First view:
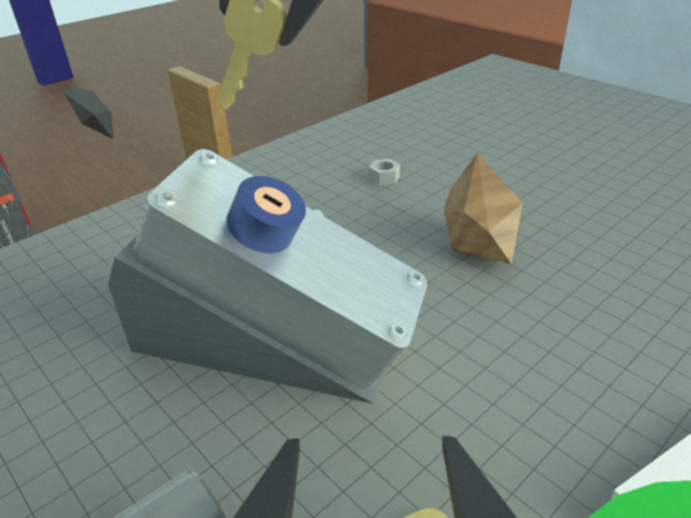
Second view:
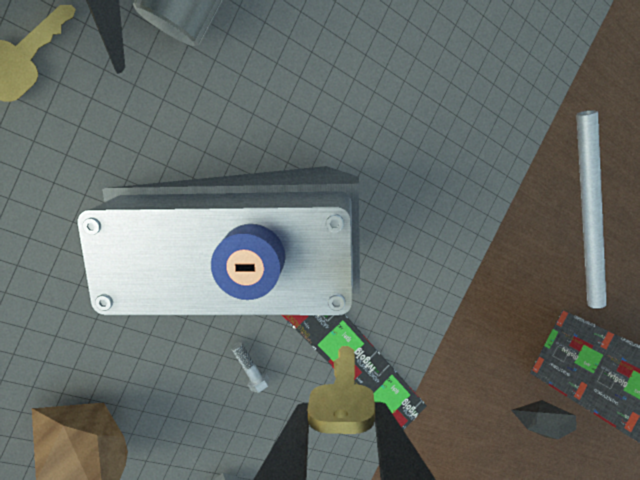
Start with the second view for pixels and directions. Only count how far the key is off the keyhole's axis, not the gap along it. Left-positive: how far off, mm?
-40.9 mm
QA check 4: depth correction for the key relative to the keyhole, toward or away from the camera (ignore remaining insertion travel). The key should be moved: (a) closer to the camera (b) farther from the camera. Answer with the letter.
a
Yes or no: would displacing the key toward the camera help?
Yes
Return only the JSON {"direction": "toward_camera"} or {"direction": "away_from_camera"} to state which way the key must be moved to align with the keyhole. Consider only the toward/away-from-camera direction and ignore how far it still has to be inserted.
{"direction": "toward_camera"}
